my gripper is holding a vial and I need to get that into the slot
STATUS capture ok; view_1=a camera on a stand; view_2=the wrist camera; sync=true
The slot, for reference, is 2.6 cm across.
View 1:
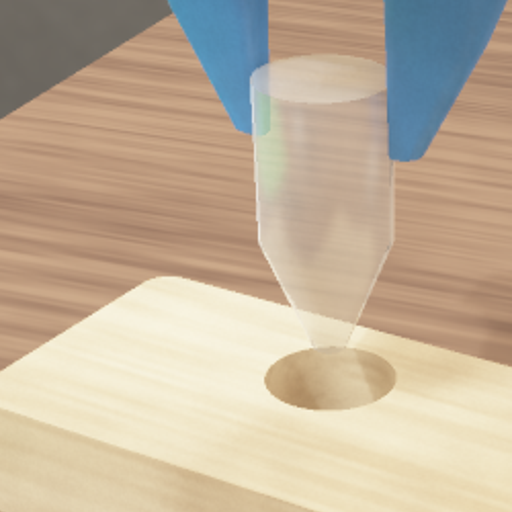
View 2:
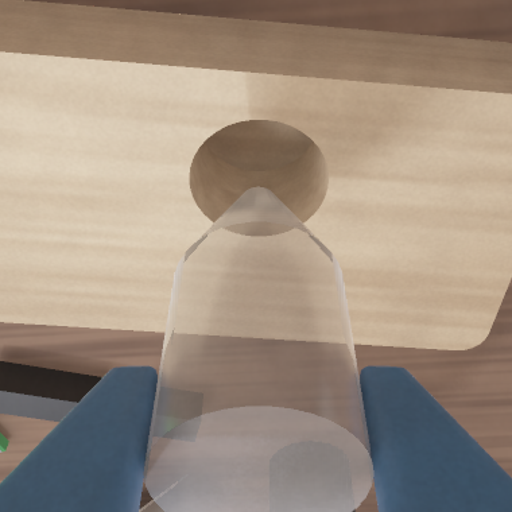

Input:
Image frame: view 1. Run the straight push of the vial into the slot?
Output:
Yes. It's lined up and straight, so push it straight in.
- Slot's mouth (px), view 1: (330, 377)
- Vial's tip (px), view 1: (329, 346)
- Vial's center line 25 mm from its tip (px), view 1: (326, 227)
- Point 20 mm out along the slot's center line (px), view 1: (327, 285)
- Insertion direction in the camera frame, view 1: [0.00, 0.84, 0.55]
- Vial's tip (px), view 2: (258, 201)
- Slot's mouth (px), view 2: (259, 181)
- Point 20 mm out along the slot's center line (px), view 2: (259, 249)
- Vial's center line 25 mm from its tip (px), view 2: (258, 299)
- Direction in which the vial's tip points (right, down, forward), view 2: [0.00, -0.57, 0.82]
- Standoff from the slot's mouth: 7 mm
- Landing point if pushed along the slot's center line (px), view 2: (258, 180)
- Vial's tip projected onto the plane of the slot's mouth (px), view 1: (330, 377)
